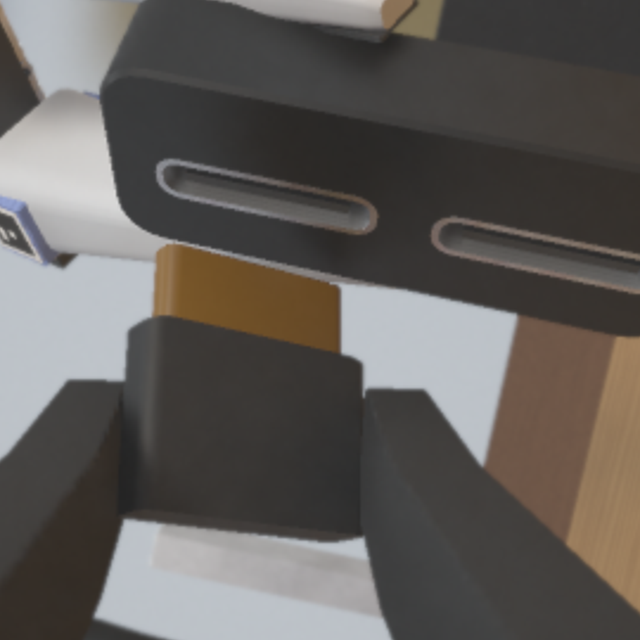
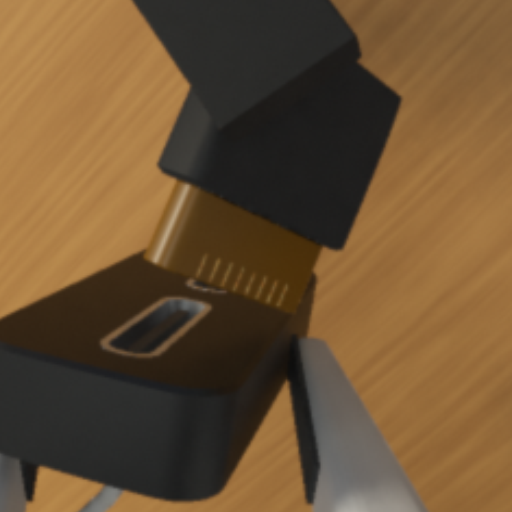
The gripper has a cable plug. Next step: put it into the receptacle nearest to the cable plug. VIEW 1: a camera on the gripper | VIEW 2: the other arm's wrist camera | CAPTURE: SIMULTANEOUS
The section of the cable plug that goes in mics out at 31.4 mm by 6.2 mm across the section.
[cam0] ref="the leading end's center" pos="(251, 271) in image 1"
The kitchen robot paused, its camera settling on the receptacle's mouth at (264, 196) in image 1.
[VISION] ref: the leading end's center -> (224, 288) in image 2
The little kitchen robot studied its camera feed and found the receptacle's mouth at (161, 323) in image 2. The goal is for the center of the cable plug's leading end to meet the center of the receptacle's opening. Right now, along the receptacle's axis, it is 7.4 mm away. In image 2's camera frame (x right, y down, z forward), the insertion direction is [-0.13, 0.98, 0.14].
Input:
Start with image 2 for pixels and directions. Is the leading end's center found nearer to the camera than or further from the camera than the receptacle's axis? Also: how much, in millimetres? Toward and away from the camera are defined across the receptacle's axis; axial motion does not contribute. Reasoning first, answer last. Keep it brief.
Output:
Image 2: leading end at (224, 288), receptacle at (161, 323)
Image 1: leading end at (251, 271), receptacle at (264, 196)
Let g be the gap along the axis, d the offset away from image 2's camera, and s the offset to the right in image 2
s ≈ 8.6 mm
In image 2 it looks 6.4 mm out along the axis: 0.96 g + 0.29 d - 0.01 s = 6.4
In image 1 it looks 1.7 mm across the axis (right is positive): 0.9 d + 0.43 s = 1.7
Solving: g = 7.4 mm, d = -2.2 mm
Answer: Nearer, 2.2 mm
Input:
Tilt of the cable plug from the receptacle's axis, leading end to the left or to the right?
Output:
Left
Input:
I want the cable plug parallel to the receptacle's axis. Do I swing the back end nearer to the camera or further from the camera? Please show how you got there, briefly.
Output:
If it were straight, the cable plug would be seen about 76° from end-on
It's seen about 87° from end-on
Its back end leans 87 - 76 = 11° further from the camera, so its leading end points nearer to the camera
Answer: Nearer
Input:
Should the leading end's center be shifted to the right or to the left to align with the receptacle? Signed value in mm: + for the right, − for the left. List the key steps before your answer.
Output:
Leading end at (224, 288), receptacle at (161, 323)
Gap along the axis ≈ 7.4 mm
Pushed straight in, it lands at (217, 335)
Its miss has a component of 56.9 px to the right
Scale that way ≈ 6.61 px/mm
Offset = 56.9 / 6.61 = 8.6 mm
Answer: -8.6
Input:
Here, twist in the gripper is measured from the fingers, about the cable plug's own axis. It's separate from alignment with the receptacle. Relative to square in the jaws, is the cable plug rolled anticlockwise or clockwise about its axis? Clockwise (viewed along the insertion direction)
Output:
Clockwise
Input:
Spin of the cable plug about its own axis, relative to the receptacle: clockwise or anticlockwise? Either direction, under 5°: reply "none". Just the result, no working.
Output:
Clockwise
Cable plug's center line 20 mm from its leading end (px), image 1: (248, 397)
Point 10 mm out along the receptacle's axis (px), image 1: (247, 249)
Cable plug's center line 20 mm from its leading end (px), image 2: (276, 164)
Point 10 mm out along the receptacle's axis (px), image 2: (169, 260)
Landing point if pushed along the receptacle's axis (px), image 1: (264, 233)
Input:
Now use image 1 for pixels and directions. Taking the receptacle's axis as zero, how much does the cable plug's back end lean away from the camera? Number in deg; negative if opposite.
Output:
10
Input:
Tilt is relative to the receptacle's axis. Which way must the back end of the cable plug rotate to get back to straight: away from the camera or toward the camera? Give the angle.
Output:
Toward the camera, 10°
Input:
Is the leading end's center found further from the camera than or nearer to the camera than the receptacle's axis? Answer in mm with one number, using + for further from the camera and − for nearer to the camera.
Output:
8.7
